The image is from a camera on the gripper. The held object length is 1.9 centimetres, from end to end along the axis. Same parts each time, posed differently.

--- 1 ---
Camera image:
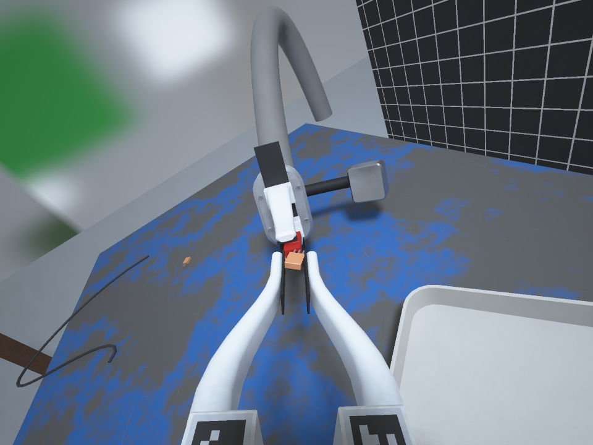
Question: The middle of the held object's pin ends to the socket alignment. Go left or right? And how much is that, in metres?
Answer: 0.0041 m left

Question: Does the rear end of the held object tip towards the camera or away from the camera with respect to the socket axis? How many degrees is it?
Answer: 4° towards

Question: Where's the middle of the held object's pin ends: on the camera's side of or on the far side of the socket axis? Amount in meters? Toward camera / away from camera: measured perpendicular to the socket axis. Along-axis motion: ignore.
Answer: 0.0047 m to the camera's side

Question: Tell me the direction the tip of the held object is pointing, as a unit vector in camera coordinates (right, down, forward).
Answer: [0.19, -0.33, 0.92]

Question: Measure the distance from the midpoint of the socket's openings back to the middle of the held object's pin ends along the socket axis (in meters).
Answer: 0.0047

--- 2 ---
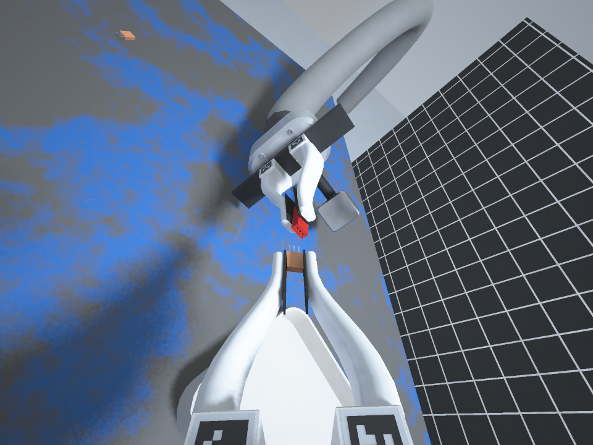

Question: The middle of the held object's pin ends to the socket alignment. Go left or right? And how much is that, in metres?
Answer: 0.0026 m right

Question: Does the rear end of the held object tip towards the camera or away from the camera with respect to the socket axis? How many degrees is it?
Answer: 1° towards

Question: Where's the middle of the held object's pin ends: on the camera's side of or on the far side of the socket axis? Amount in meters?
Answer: 0.0024 m to the far side

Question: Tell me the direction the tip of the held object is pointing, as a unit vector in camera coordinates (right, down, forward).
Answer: [-0.04, -0.56, 0.83]

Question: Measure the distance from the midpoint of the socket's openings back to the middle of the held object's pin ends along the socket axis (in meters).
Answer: 0.0117

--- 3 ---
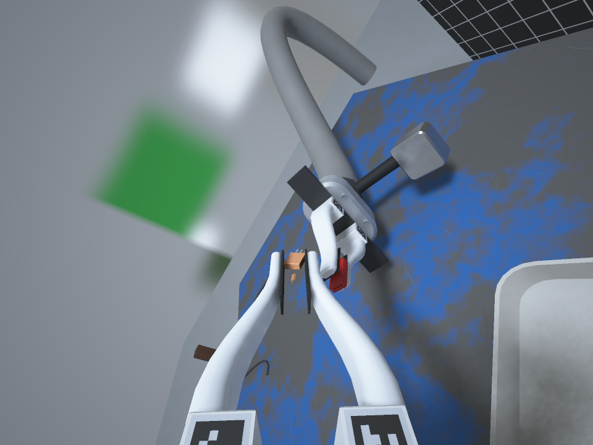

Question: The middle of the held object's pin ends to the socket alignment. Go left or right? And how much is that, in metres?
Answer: 0.0248 m right

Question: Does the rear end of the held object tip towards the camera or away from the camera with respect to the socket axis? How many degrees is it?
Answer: 10° towards

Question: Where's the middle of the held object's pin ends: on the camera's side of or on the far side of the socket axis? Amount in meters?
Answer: 0.0244 m to the camera's side

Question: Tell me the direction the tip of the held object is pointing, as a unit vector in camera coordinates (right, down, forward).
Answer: [0.28, -0.36, 0.89]

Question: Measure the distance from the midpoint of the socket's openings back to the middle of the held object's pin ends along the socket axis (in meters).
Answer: 0.0010

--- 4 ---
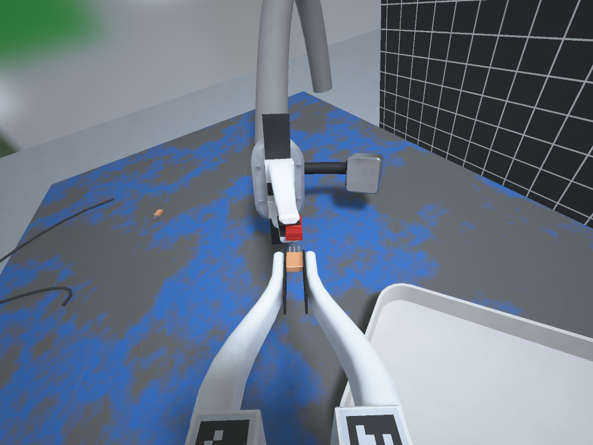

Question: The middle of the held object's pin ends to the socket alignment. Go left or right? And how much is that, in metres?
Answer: 0.0000 m

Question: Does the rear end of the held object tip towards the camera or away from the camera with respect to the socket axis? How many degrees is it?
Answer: 0°

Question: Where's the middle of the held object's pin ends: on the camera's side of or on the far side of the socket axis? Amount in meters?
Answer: 0.0000 m

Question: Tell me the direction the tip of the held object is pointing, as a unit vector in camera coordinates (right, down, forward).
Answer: [-0.03, -0.52, 0.86]

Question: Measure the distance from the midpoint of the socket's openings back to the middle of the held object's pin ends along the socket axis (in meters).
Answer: 0.0105

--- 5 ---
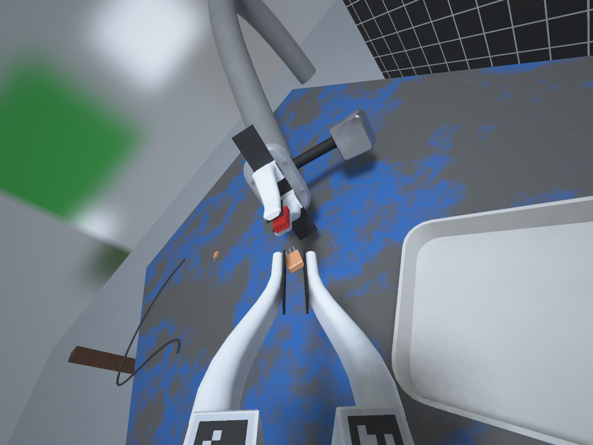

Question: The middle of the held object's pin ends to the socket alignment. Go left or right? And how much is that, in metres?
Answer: 0.0057 m left

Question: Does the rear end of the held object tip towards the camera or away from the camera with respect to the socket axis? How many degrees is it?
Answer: 7° towards

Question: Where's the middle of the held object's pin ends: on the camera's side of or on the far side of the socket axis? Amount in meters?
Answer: 0.0008 m to the camera's side

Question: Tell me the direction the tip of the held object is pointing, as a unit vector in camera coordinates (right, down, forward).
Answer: [-0.22, -0.39, 0.89]

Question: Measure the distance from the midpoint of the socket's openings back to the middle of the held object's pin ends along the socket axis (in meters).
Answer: 0.0254

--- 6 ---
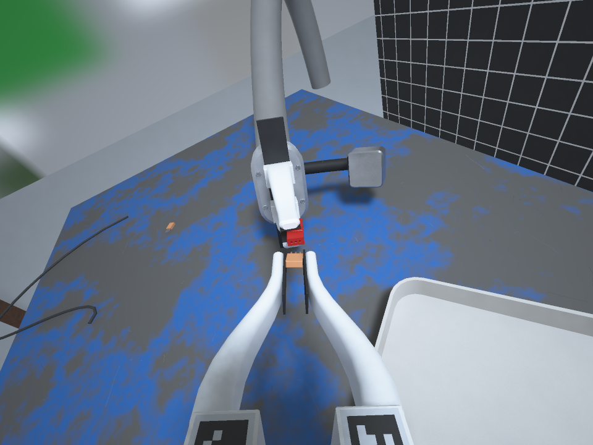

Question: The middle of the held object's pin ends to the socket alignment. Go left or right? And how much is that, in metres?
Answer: 0.0001 m right

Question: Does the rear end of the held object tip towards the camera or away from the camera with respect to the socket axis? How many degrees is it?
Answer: 19° towards

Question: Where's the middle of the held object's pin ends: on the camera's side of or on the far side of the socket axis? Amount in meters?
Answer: 0.0013 m to the far side

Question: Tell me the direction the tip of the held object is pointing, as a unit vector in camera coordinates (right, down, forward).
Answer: [0.04, -0.22, 0.98]

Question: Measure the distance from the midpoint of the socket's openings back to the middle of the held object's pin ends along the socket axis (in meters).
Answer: 0.0088

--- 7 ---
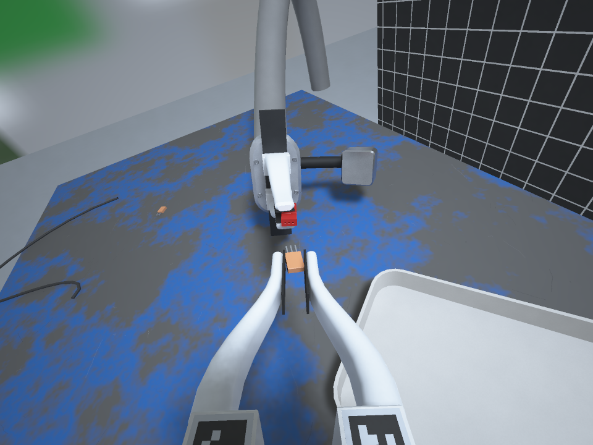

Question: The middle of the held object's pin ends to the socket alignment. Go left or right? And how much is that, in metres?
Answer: 0.0009 m left

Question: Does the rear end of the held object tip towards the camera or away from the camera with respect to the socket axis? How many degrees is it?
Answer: 5° away

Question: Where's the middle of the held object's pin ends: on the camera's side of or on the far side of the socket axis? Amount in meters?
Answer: 0.0009 m to the far side

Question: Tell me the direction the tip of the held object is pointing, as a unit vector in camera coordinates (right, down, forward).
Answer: [-0.18, -0.58, 0.79]

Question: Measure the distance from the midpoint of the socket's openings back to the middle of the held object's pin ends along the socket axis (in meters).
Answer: 0.0245
